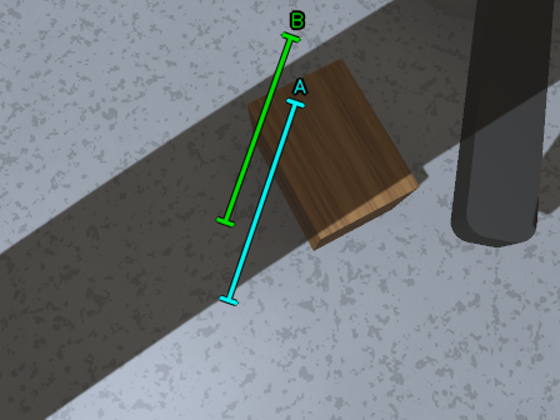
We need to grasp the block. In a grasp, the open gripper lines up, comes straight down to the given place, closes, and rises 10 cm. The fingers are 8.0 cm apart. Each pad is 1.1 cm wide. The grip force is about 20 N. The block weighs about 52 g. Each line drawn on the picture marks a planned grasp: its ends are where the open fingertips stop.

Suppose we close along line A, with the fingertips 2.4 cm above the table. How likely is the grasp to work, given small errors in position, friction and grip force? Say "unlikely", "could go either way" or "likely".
unlikely
